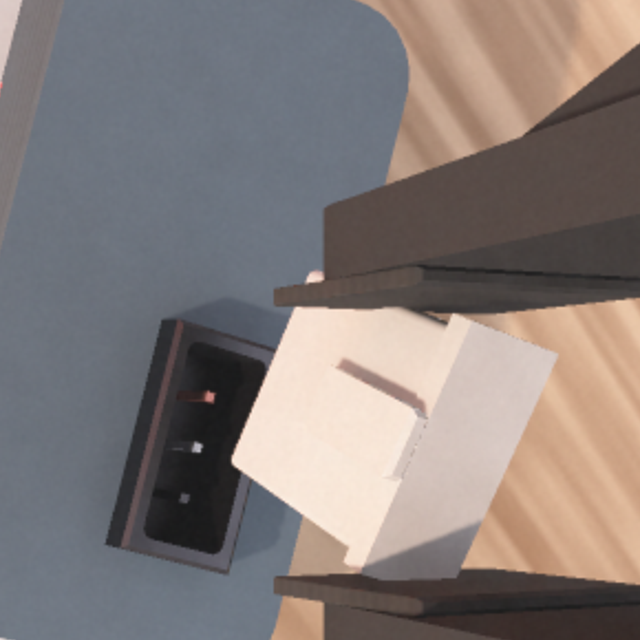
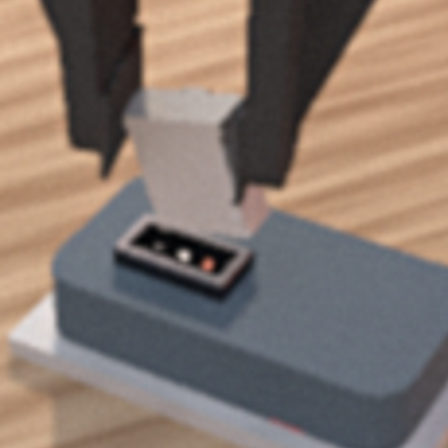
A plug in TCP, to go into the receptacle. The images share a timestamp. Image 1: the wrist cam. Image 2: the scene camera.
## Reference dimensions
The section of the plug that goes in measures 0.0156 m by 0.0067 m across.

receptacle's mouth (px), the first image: (205, 448)
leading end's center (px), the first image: (304, 379)
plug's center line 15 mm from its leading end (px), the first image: (417, 441)
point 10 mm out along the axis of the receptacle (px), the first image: (267, 455)
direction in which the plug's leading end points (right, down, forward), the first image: [-0.31, -0.31, 0.90]
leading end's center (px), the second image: (214, 220)
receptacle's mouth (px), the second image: (183, 248)
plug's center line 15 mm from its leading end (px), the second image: (187, 133)
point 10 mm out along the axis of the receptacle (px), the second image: (183, 194)
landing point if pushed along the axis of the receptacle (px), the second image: (214, 269)
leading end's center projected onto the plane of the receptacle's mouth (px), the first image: (247, 378)
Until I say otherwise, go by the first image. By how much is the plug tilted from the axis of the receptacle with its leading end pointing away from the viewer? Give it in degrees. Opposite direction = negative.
-1
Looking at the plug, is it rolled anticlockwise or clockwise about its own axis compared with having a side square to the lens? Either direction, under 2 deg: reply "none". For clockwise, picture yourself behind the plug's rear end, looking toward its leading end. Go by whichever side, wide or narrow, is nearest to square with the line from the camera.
anticlockwise
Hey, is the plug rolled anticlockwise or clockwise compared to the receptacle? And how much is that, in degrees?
clockwise, 1 deg
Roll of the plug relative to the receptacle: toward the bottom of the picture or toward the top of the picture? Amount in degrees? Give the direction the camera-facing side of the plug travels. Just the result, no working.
up, 1 deg
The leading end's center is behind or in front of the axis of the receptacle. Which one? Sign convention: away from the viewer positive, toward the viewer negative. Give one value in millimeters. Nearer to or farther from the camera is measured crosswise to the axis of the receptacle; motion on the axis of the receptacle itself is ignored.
3.2
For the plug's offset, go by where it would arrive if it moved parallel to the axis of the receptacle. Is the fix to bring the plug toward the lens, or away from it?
Toward the lens, 3.2 mm.
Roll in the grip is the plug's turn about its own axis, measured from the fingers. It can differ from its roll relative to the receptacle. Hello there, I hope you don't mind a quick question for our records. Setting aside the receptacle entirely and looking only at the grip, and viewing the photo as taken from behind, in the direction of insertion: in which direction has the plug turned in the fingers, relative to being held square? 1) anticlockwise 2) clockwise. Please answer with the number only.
2
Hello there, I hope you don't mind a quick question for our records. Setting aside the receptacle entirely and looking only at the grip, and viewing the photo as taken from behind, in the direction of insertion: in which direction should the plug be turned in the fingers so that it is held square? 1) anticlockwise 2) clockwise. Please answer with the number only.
1
